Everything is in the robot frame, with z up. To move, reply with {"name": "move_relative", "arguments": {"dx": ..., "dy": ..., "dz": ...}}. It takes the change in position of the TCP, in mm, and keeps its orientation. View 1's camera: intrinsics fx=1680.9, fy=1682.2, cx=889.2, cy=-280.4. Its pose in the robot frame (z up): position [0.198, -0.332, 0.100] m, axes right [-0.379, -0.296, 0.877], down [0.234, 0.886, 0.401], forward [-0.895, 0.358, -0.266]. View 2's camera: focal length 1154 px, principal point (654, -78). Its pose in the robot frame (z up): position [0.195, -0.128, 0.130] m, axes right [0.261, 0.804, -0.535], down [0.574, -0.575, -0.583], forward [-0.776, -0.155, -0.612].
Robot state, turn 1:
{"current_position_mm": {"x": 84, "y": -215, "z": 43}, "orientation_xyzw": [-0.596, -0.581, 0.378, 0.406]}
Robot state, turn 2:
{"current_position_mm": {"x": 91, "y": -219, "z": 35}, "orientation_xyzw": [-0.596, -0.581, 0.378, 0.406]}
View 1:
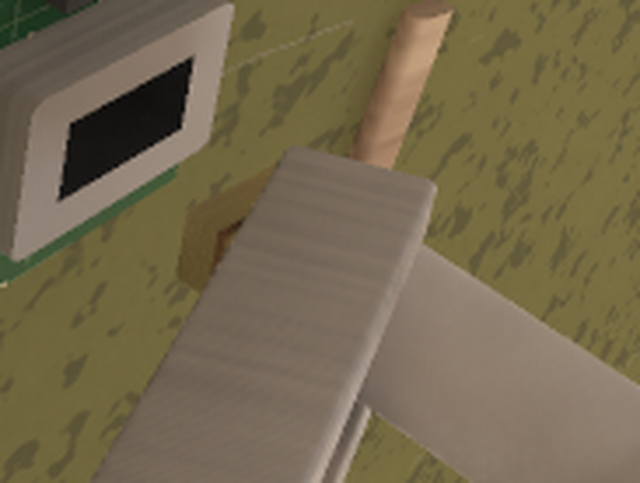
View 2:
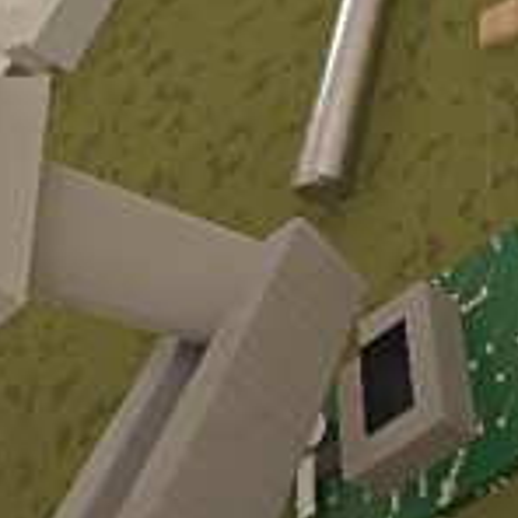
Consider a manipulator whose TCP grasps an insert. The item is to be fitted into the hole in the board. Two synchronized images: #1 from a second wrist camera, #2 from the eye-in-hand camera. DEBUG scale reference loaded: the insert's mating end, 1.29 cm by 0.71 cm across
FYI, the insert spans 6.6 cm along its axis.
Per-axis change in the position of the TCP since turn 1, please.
{"x": 7, "y": -4, "z": -8}
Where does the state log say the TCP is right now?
{"x": 91, "y": -219, "z": 35}
